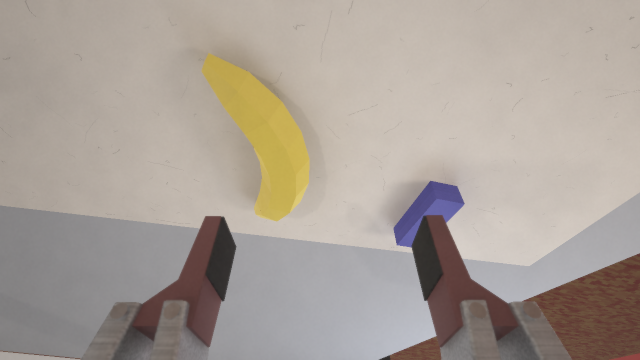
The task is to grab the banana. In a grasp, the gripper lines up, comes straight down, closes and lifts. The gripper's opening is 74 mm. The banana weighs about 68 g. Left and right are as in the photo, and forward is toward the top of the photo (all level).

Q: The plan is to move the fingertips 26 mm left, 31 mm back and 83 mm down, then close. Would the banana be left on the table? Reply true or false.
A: false

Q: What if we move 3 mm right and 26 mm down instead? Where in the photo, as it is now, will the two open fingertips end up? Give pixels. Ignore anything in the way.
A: (250, 184) and (411, 183)

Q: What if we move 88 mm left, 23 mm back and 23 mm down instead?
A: (77, 219) and (222, 218)
